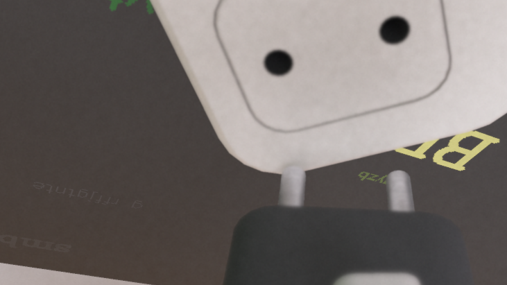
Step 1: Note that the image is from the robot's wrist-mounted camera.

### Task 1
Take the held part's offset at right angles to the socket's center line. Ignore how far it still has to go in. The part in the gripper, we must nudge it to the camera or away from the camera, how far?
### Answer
To the camera, 24.8 mm.
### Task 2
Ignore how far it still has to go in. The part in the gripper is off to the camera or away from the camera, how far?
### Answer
Away from the camera, 24.8 mm.
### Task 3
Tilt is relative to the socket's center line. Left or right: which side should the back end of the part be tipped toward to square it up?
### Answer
Right
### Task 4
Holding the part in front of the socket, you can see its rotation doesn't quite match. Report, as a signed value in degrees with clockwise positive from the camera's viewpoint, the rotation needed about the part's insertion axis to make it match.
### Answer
-18 degrees
